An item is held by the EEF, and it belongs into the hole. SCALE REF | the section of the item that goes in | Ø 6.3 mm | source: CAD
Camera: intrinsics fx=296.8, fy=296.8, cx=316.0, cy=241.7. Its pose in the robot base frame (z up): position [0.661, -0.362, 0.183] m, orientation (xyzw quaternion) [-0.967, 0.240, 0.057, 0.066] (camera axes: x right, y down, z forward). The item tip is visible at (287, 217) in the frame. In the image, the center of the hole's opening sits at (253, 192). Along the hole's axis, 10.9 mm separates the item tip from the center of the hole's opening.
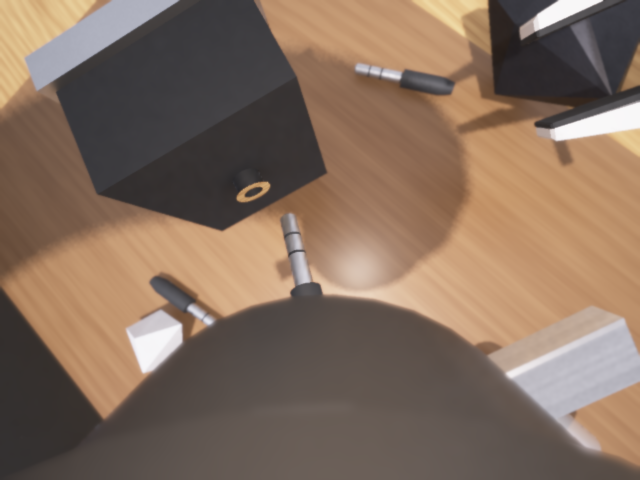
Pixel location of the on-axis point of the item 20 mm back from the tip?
(298, 262)
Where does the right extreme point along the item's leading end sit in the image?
(293, 215)
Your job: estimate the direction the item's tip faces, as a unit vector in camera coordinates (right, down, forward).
[-0.24, -0.83, 0.50]
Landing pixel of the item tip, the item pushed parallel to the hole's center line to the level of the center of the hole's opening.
(274, 192)
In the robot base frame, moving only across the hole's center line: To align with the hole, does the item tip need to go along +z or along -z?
+z
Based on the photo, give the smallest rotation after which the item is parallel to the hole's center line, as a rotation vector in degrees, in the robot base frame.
[22, 0, 8]
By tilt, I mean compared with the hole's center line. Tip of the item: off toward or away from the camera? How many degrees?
Away, 21.0°
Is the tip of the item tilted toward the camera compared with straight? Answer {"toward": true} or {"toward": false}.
{"toward": false}
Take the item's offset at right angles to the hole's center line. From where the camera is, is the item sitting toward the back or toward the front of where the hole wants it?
back
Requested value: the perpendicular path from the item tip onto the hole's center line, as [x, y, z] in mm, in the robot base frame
[-5.4, 0.0, 10.1]
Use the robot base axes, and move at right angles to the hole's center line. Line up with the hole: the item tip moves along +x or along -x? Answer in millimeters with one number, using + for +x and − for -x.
-5.4
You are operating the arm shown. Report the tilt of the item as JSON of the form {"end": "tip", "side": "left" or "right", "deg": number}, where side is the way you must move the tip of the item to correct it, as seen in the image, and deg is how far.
{"end": "tip", "side": "left", "deg": 11.4}
